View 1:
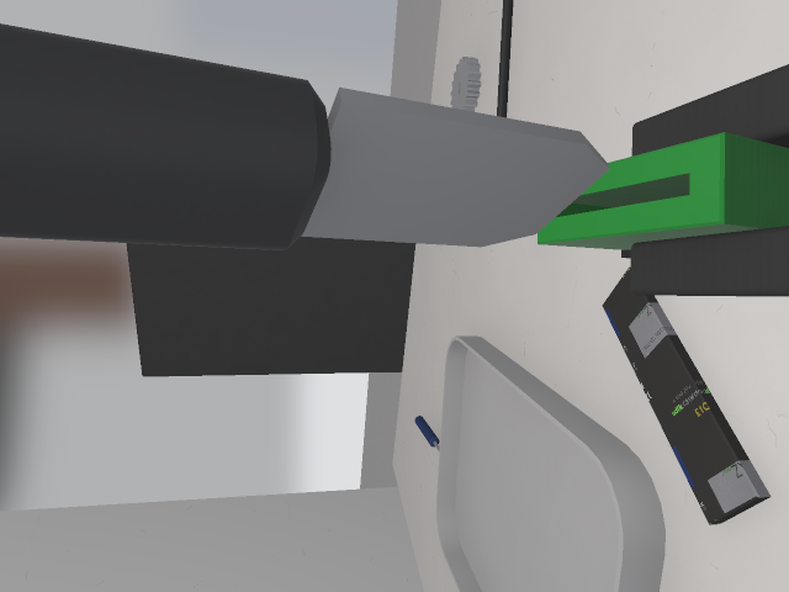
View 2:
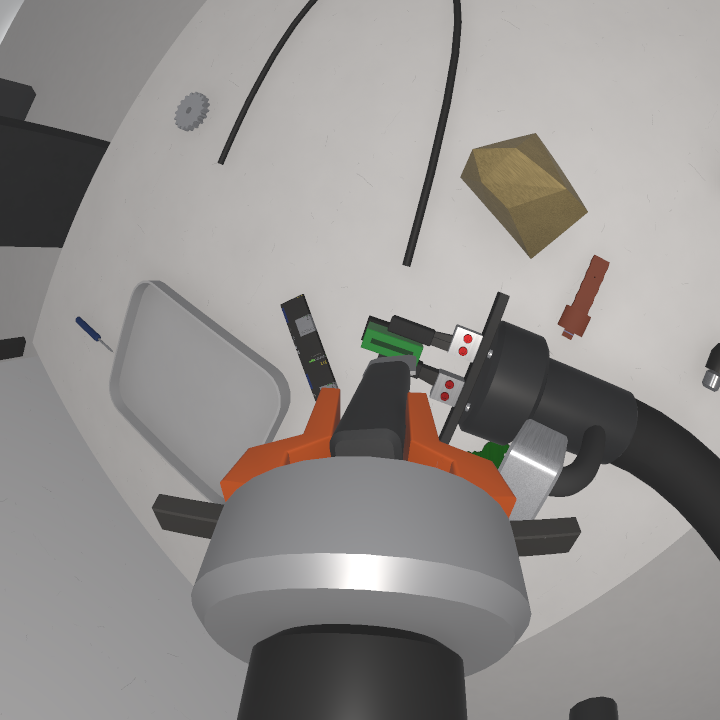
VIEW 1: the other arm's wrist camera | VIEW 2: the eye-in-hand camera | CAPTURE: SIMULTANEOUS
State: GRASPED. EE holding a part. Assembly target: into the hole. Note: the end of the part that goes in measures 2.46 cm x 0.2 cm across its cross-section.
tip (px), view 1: [568, 201]
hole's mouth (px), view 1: [612, 198]
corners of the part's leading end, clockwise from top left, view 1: [534, 229], [607, 163], [610, 169], [535, 234]
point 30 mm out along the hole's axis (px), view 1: [457, 177]
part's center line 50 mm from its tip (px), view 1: [207, 162]
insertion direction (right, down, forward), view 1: [0.89, 0.00, 0.46]
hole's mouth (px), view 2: [392, 347]
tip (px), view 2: [394, 356]
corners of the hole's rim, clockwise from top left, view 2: [371, 337], [413, 352], [411, 357], [370, 342]
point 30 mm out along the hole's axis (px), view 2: [391, 360]
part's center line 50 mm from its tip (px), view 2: [386, 382]
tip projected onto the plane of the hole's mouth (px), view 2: [394, 351]
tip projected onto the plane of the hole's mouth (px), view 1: [623, 208]
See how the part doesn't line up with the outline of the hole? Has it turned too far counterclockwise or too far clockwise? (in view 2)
counterclockwise
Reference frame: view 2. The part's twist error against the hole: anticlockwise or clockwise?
The twist error is anticlockwise.
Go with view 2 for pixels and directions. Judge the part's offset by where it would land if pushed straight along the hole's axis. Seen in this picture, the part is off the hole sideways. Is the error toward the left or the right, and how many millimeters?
Toward the right, 1.4 mm
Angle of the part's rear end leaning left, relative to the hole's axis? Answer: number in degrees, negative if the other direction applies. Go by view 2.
+3
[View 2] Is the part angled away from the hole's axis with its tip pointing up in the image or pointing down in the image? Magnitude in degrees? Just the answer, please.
down, 2°
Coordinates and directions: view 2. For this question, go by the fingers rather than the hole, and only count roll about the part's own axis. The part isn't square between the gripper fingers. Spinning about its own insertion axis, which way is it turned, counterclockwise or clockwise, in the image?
counterclockwise
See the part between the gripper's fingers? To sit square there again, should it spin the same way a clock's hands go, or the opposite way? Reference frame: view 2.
It should spin the same way as a clock's hands, by 10°.
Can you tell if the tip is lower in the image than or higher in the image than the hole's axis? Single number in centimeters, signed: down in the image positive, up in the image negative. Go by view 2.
+0.25
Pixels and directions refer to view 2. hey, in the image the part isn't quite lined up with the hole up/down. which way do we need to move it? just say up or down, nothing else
up
